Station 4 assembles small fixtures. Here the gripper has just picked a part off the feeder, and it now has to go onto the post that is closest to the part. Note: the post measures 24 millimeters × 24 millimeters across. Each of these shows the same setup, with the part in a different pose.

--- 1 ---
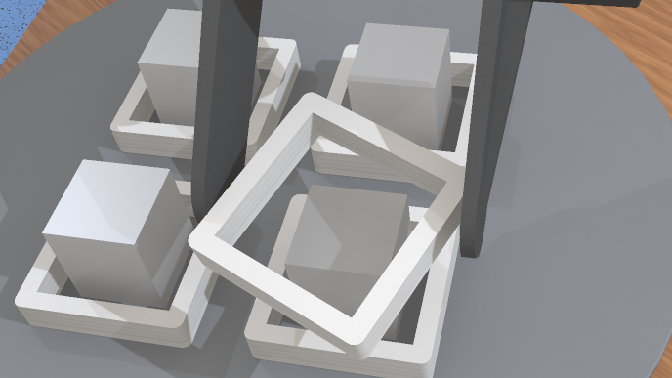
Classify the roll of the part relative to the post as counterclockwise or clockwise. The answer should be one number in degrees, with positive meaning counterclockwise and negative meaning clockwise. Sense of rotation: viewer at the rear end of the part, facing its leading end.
-23
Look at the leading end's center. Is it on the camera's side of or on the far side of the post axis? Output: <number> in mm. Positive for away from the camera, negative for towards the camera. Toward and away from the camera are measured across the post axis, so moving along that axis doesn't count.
-6.3
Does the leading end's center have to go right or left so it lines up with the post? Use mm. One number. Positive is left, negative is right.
-2.1
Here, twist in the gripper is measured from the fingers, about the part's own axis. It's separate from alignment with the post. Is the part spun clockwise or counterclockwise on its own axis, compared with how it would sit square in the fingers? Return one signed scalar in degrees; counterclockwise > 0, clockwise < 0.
-23
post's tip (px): (347, 228)
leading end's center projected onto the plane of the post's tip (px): (342, 251)

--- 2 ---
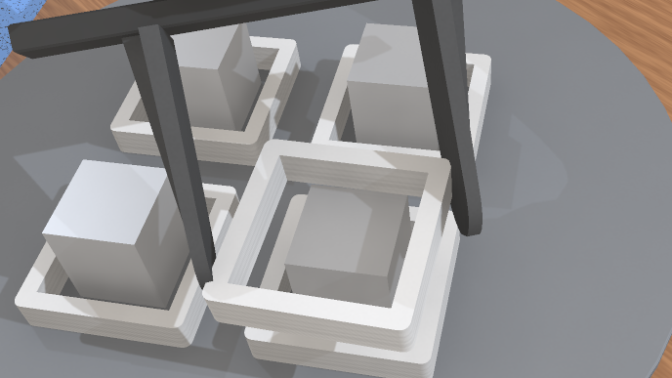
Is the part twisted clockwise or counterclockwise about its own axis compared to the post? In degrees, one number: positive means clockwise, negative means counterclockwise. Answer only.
2
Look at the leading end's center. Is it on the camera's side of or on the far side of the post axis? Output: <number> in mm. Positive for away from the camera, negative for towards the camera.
-6.9
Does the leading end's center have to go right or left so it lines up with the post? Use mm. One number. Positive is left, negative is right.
-3.2
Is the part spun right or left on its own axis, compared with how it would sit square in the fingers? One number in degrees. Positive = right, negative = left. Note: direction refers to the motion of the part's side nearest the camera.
-26
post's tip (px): (347, 228)
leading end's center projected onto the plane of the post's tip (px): (338, 254)

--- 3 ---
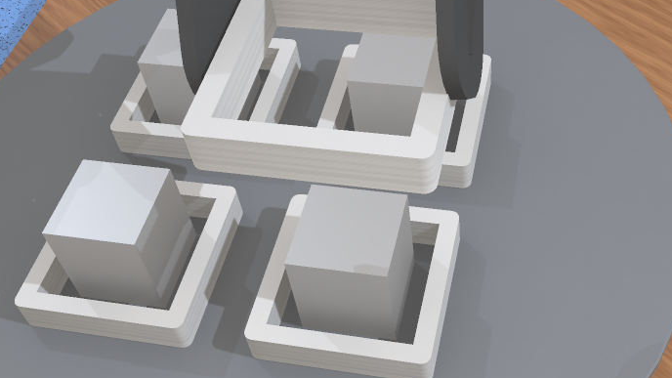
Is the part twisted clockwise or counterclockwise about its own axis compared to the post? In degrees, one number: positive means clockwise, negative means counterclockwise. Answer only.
0
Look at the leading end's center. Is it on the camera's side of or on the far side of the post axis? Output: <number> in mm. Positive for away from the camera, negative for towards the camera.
-3.0
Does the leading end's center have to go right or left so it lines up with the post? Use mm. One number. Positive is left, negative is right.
3.5
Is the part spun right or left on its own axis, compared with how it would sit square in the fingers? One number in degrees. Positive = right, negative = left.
0
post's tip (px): (347, 228)
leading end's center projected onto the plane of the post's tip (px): (364, 235)

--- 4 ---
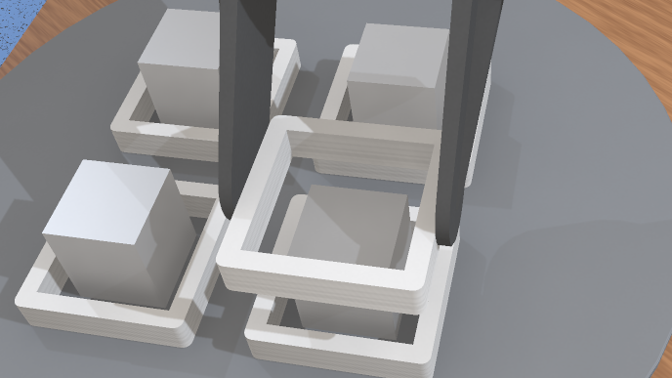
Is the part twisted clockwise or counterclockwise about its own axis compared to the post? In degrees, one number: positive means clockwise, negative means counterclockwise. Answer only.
0
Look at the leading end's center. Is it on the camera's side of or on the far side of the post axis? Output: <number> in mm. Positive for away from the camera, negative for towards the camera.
0.0
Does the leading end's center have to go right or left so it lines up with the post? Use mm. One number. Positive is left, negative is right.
0.0
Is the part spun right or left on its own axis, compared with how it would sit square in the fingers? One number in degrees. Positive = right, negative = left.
0
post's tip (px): (347, 228)
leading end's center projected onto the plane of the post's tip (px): (347, 228)
